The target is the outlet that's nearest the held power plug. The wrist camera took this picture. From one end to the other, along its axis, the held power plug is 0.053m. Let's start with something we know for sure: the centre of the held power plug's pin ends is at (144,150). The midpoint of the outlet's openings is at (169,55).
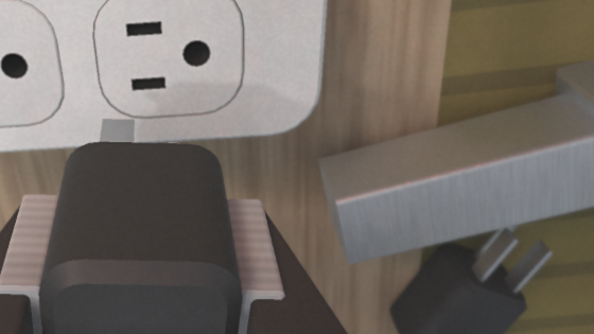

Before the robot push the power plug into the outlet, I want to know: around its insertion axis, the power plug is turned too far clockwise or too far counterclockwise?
Too far clockwise
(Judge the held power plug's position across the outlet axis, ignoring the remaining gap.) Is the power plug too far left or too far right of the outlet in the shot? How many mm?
Left, 6 mm
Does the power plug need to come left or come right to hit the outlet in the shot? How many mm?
Right, 6 mm
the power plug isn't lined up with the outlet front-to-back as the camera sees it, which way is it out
back, away from the camera
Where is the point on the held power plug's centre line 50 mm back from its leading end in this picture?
(140,328)
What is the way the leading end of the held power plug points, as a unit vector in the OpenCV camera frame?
[0.00, -0.55, 0.84]
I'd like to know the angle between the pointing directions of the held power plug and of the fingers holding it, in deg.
0°
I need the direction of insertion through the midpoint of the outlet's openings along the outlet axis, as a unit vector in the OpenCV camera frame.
[0.00, -0.54, 0.84]
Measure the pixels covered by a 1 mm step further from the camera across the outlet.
4.3
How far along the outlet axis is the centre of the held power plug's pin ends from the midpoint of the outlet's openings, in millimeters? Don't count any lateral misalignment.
21 mm
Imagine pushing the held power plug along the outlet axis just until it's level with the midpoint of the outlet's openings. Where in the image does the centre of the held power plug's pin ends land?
(145,105)
